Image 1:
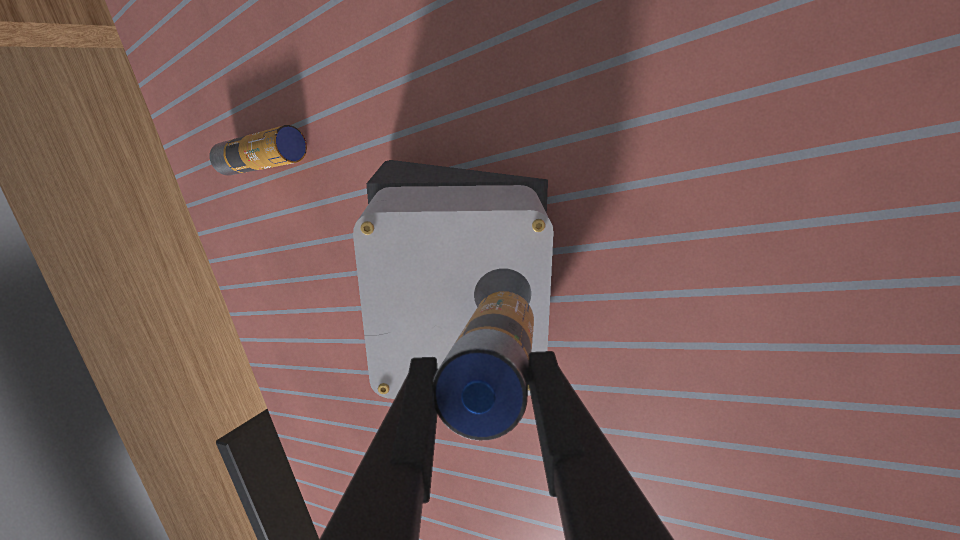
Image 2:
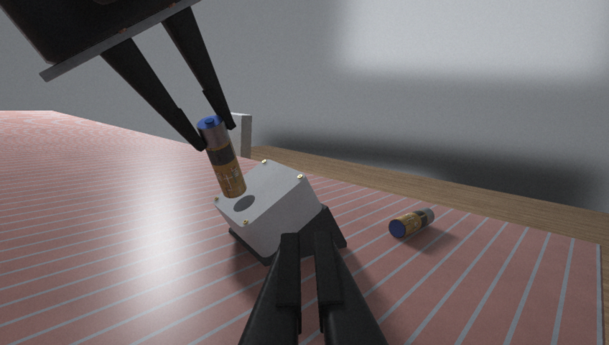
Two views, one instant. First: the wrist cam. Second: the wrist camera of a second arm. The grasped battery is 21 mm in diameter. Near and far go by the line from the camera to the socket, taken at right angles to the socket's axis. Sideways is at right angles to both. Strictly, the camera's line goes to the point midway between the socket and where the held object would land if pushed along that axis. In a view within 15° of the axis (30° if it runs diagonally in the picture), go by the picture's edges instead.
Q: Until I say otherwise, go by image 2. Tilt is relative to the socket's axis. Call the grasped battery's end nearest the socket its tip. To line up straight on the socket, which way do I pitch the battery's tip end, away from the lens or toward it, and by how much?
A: Toward the lens, 14°
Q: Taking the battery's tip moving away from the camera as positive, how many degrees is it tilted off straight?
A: 14°
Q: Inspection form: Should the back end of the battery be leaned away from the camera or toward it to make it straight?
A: The back end should be leaned 14° away from the camera.
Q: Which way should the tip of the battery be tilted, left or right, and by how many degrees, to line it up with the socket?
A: Right, 11 degrees
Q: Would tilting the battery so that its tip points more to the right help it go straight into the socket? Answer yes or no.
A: yes
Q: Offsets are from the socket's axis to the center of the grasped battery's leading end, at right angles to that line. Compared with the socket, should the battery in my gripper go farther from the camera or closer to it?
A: It should go closer to the camera.
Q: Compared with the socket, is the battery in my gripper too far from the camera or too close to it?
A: It's too far from the camera.
